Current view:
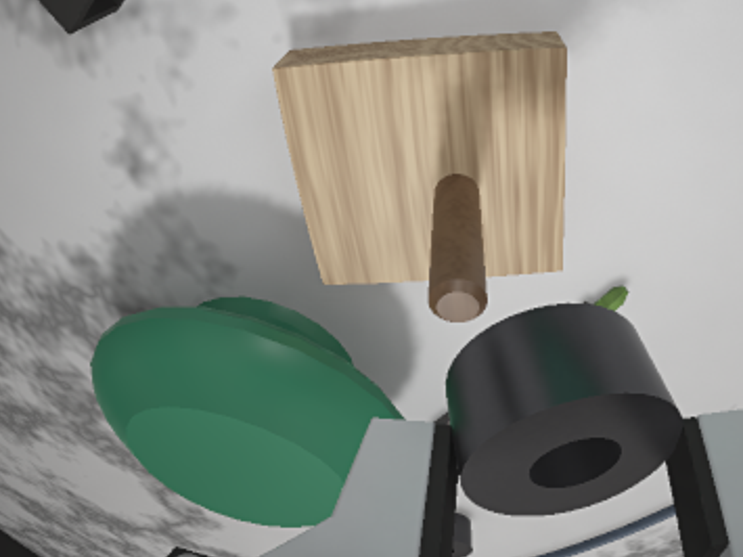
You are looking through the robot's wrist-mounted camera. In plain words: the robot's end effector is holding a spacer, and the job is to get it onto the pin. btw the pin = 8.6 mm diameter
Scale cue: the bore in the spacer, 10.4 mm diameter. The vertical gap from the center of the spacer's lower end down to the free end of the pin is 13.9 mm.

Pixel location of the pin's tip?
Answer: x=457, y=307

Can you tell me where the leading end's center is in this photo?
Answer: x=545, y=375

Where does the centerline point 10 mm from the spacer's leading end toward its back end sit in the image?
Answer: x=567, y=439

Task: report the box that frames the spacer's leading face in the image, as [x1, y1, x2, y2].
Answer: [445, 301, 640, 432]

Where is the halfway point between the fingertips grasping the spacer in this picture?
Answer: x=565, y=446

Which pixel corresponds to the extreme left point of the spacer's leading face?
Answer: x=445, y=392

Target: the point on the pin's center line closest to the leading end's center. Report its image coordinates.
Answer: x=459, y=383

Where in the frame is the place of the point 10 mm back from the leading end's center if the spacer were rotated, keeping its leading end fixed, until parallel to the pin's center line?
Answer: x=557, y=441

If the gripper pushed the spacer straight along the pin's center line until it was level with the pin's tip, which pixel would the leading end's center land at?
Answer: x=532, y=301

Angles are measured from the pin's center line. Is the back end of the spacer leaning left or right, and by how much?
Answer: Right, 6°

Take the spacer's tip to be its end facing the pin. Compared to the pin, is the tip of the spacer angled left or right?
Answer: Left.

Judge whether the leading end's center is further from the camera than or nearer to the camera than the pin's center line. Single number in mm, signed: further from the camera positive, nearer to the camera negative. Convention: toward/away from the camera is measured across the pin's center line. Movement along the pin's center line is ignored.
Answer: 0.0

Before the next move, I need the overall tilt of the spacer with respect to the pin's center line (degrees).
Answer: 6
